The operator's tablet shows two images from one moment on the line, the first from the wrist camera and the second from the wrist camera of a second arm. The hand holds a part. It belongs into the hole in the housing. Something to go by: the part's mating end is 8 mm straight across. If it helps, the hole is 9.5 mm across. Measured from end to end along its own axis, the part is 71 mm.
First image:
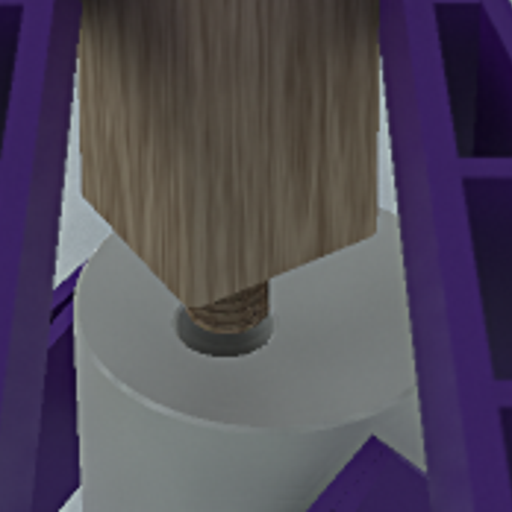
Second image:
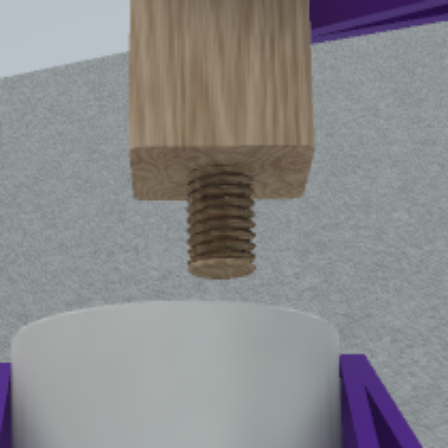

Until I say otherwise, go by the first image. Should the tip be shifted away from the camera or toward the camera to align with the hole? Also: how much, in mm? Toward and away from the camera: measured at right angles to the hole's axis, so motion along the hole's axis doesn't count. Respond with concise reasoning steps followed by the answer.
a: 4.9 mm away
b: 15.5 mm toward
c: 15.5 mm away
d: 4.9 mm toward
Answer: The first image: tip at [227, 308], hole at [225, 322]
The second image: tip at [221, 271], hole at [184, 327]
Let g be the gap along the axis, d the offset away from the first image's camera, and s the offset to the right in the first image
s ≈ 0.2 mm
In the first image it looks 1.3 mm out along the axis: 0.77 g + 0.64 d = 1.3
In the second image it looks 6.2 mm out along the axis: 0.98 g - 0.12 d - 0.19 s = 6.2
Solving: g = 5.8 mm, d = -4.9 mm
So: a
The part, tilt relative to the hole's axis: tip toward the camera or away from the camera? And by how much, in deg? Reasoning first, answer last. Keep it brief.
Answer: Tip at [227, 308]
30 mm back along its center line: [226, 41]
If it were straight, that would be at [226, 38]
The difference has a component of 3.0 px toward the camera
At about 6.19 px/mm, that's 3.0 / 6.19 = 0.5 mm
Its rear end leans asin(0.5 / 30) = 1° that way, so its tip points away from the camera
So: Away, 1 degree
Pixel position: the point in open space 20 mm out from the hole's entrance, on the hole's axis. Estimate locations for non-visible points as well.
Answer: [224, 152]
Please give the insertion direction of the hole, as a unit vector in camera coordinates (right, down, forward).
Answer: [0.01, 0.89, 0.45]
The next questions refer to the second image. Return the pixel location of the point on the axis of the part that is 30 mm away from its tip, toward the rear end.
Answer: [217, 22]
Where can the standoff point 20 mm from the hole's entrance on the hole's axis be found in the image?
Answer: [180, 159]
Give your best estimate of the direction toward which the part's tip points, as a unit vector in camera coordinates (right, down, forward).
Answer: [0.01, 0.98, -0.19]
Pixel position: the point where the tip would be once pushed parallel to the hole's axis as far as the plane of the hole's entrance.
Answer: [223, 321]
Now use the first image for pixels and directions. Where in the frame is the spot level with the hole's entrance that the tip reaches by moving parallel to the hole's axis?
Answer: [228, 356]
